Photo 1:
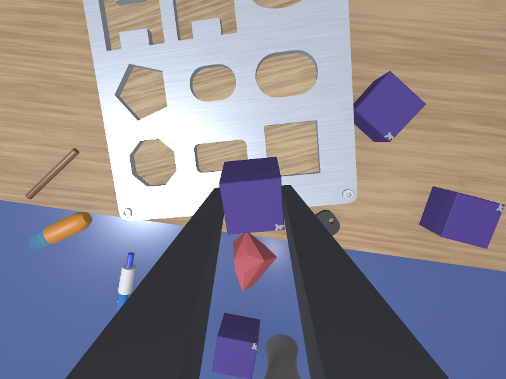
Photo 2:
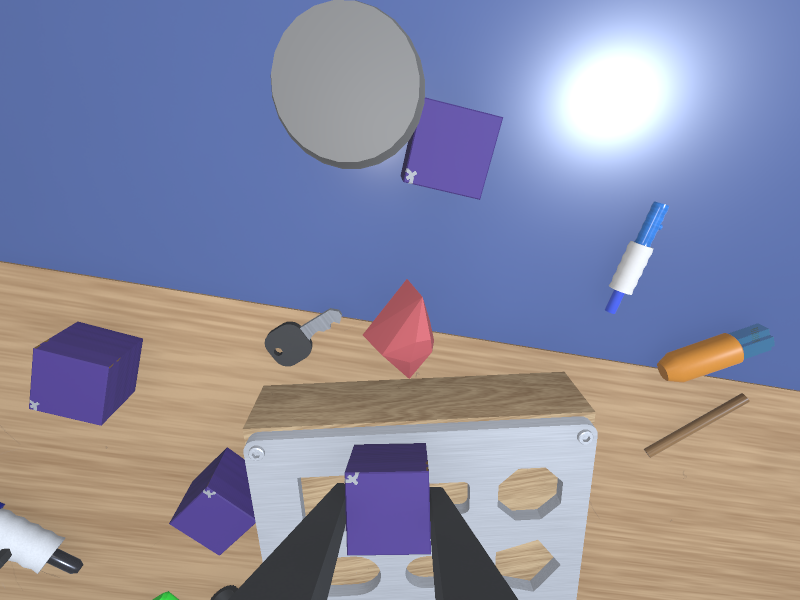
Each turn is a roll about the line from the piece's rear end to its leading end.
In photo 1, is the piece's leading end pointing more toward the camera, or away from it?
away

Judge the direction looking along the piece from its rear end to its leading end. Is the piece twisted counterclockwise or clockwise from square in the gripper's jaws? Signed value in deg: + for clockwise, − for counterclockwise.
-3
